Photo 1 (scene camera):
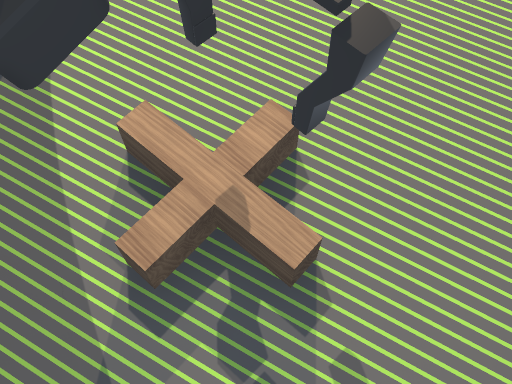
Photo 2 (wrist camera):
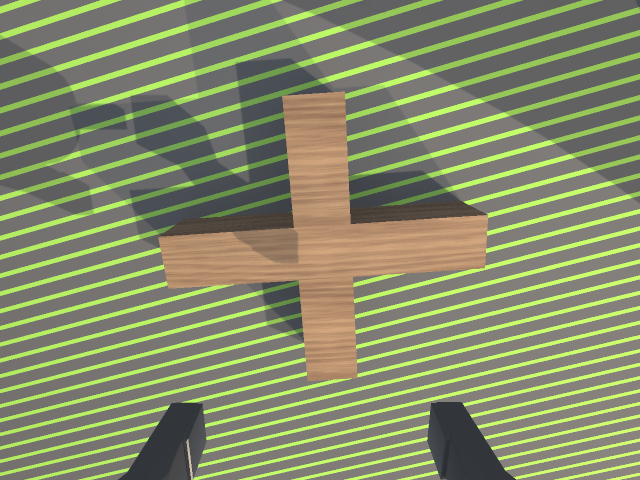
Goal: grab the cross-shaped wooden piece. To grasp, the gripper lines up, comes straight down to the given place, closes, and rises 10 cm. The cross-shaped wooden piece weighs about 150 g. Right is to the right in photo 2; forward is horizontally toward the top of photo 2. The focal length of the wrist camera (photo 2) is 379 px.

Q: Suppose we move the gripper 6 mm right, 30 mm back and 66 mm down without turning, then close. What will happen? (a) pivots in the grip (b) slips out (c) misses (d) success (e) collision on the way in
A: c

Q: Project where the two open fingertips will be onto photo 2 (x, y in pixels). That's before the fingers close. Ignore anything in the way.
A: (258, 372) and (397, 372)

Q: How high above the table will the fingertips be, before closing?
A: 42 mm

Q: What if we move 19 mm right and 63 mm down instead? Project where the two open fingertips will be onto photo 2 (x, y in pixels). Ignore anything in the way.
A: (282, 322) and (430, 321)
